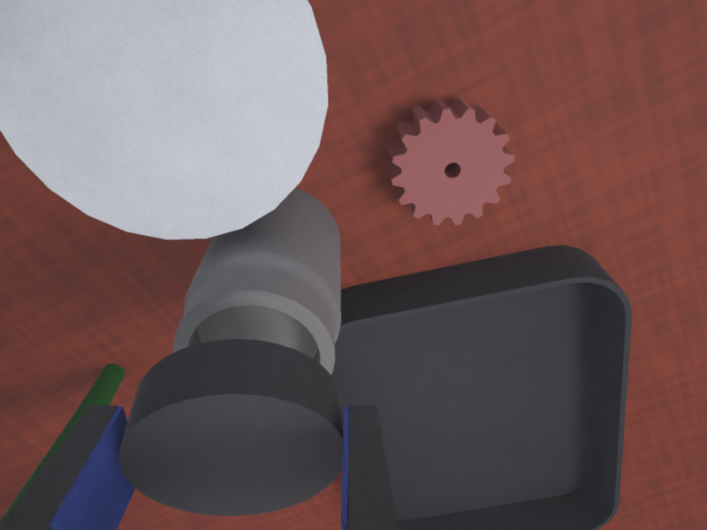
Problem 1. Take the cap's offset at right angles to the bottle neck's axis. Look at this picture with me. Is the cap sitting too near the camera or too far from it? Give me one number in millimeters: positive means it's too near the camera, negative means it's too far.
+3.2 mm

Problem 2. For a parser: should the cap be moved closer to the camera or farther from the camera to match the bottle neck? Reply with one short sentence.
It should be moved farther from the camera.

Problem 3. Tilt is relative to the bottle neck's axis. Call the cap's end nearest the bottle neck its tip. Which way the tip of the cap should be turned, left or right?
It should be turned to the right.

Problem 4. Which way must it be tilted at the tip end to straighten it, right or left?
right

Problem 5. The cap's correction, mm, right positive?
0.8 mm

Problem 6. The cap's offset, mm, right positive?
-0.8 mm

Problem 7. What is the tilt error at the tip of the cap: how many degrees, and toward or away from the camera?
7.1° toward the camera

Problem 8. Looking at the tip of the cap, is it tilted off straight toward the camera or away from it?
Toward

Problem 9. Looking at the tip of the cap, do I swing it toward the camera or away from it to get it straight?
Away
